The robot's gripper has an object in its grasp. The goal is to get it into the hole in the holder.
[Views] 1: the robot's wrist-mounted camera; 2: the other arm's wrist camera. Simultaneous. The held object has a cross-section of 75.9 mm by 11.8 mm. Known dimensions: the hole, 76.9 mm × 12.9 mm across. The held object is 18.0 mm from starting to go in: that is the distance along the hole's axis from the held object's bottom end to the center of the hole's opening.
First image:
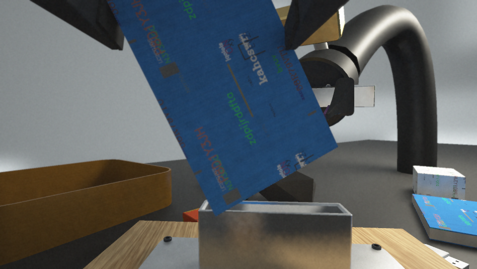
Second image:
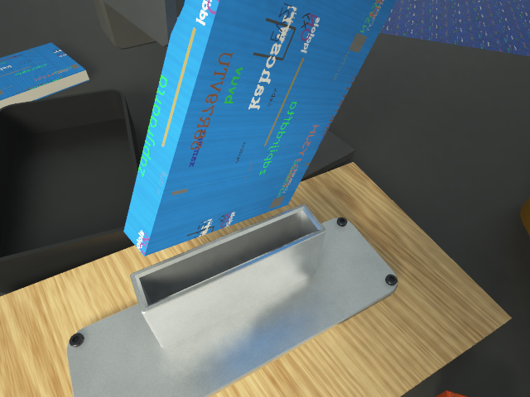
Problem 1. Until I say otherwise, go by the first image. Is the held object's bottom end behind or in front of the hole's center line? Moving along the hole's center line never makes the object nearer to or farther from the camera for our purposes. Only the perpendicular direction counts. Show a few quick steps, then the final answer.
The first image: tip at (276, 178), hole at (272, 206)
The second image: tip at (221, 216), hole at (233, 251)
Let g be the gap along the axis, d the offset away from the first image's camera, and s the offset to the right in the first image
s ≈ 2.2 mm
In the first image it looks 15.0 mm out along the axis: 0.94 g + 0.33 d = 15.0
In the second image it looks 13.9 mm out along the axis: 0.55 g - 0.8 d - 0.23 s = 13.9
Solving: g = 17.9 mm, d = -5.7 mm
So: In front
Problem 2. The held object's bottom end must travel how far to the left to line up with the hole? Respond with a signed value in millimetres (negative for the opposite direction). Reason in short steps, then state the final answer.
Tip at (276, 178), hole at (272, 206)
Gap along the axis ≈ 18.0 mm
Pushed straight in, it lands at (276, 210)
Its miss has a component of 4.0 px to the right
Scale that way ≈ 1.8 px/mm
Offset = 4.0 / 1.8 = 2.2 mm
So: +2.2
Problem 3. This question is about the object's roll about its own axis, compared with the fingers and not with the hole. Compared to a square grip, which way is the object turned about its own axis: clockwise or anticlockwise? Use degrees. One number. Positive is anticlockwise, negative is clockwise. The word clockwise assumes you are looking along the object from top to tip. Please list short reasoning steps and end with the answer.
Across its tip, its midline runs from (214, 213) to (332, 146)
Square in the fingers, that would run from (214, 207) to (339, 147)
So it's rolled about 13° anticlockwise
So: +13
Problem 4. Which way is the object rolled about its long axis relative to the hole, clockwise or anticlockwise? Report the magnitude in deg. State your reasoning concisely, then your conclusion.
Across its tip, its midline runs from (214, 213) to (332, 146)
Matched to the hole, that would run from (214, 205) to (341, 148)
So it's rolled about 17° anticlockwise
So: Anticlockwise, 17 deg
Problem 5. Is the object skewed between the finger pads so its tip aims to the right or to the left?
Right
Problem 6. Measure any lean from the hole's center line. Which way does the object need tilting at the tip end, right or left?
Left
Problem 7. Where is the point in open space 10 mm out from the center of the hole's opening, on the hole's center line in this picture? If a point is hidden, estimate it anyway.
(272, 189)
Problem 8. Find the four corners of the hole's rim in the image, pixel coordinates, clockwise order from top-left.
(208, 201), (337, 204), (345, 212), (203, 208)
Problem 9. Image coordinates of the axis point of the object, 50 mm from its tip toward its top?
(236, 94)
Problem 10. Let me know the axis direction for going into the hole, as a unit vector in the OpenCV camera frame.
[0.00, 1.00, 0.05]
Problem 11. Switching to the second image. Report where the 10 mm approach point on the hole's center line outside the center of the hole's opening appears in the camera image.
(232, 237)
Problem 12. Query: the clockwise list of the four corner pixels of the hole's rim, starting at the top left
(138, 276), (303, 208), (318, 228), (147, 304)
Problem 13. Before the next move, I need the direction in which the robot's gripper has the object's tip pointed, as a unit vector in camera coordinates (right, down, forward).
[-0.38, 0.78, 0.50]
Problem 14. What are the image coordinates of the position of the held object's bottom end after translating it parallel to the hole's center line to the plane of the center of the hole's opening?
(224, 242)
